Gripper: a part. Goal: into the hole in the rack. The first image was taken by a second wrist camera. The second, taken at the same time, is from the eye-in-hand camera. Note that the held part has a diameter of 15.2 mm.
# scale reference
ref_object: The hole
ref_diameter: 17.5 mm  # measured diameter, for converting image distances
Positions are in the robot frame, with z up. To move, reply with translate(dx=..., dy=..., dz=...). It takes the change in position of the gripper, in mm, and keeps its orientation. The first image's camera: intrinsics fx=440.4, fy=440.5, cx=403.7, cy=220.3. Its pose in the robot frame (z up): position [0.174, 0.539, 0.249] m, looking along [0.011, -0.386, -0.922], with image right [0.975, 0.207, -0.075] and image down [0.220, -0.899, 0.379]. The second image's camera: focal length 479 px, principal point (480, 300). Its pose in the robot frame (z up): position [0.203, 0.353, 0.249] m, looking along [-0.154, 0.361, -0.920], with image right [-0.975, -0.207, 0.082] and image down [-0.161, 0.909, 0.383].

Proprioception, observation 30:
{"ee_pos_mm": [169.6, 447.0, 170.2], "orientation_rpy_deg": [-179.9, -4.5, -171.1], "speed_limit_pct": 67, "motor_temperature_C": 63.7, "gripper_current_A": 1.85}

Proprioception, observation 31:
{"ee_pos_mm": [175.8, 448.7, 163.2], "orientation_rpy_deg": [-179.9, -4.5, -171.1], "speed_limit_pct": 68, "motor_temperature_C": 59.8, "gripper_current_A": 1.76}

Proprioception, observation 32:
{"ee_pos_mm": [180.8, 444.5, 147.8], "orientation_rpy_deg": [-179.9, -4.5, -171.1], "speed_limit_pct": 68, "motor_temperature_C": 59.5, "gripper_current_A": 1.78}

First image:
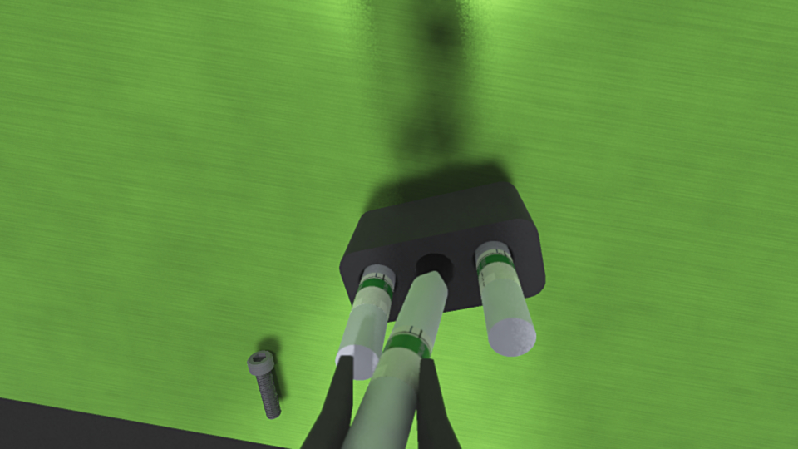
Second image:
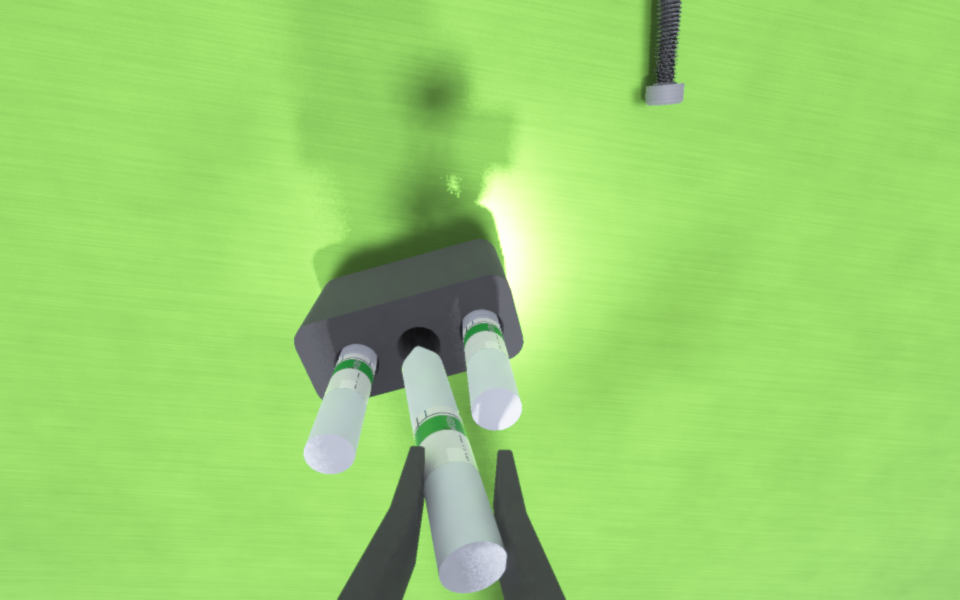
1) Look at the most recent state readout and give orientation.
[-179.9, -4.5, -171.1]

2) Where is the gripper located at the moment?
[180.8, 444.5, 147.8]

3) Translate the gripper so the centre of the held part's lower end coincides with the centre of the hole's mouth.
translate(dx=-0.3, dy=0.0, dz=-3.3)

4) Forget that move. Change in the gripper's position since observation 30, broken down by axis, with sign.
[11.2, -2.5, -22.4]
